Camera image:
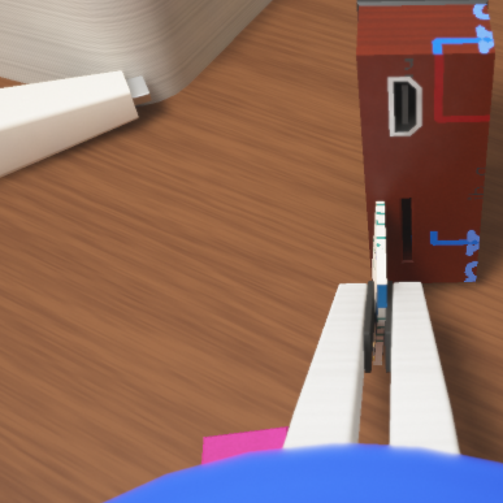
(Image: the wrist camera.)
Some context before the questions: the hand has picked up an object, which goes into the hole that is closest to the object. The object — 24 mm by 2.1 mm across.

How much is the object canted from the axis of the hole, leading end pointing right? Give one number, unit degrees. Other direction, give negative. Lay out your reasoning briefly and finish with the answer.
Leading end at (378, 232)
30 mm back along its center line: (379, 330)
If it were straight, that would be at (377, 329)
The difference has a component of 2.8 px right
At about 4.31 px/mm, that's 2.8 / 4.31 = 0.6 mm
Its tail end leans asin(0.6 / 30) = 1° that way, so its leading end points left
Answer: -1

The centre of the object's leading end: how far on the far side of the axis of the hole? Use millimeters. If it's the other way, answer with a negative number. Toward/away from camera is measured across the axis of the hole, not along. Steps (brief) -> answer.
Leading end at (378, 232), hole at (407, 231)
Gap along the axis ≈ 0.3 mm
Pushed straight in, it lands at (378, 231)
Its miss has a component of 0.7 px towards the camera
Scale that way ≈ 2.54 px/mm
Offset = 0.7 / 2.54 = 0.3 mm
Answer: -0.3

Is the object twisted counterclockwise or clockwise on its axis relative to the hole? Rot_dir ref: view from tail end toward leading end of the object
clockwise

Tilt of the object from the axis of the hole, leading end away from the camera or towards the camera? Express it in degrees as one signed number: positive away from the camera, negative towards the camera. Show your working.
If it were straight, the object would be seen about 49° from end-on
It's seen about 49° from end-on
Its tail end leans 49 - 49 = 0°
Answer: 0

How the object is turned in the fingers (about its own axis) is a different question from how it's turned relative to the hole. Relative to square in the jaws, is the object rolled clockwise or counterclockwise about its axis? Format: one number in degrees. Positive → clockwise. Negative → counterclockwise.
4

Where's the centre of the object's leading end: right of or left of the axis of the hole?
left
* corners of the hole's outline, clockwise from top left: (401, 199), (411, 199), (412, 261), (403, 261)
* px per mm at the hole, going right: 3.8
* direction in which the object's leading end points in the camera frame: [-0.05, -0.69, 0.72]
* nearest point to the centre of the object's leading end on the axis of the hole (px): (407, 232)
